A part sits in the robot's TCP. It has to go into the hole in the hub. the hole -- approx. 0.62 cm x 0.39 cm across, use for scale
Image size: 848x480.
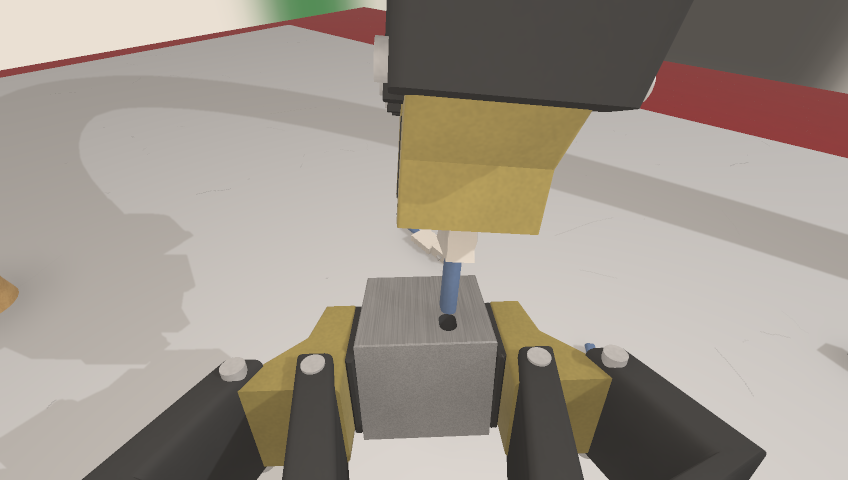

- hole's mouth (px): (447, 322)
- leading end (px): (447, 308)
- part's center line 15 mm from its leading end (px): (454, 245)
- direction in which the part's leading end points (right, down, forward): [-0.08, 0.95, 0.31]
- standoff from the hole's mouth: 2 mm
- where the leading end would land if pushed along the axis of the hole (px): (447, 317)

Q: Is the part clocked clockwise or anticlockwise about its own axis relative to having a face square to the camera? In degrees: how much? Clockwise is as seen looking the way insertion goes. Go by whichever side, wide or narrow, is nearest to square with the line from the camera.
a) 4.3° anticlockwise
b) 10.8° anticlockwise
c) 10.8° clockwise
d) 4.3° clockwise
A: b

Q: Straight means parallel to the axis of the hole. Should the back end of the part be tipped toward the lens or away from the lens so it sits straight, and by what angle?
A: Toward the lens, 6.8°

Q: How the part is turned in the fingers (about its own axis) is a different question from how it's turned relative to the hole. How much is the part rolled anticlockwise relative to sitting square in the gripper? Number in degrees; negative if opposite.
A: 0.1

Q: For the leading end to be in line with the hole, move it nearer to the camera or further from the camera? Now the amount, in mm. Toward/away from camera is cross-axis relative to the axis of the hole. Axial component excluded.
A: nearer, 2 mm

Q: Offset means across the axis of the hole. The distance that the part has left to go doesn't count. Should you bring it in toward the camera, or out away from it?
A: In toward the camera

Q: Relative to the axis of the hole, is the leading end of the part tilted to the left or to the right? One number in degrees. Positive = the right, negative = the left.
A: -4.5

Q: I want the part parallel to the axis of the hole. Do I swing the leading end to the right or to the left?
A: right
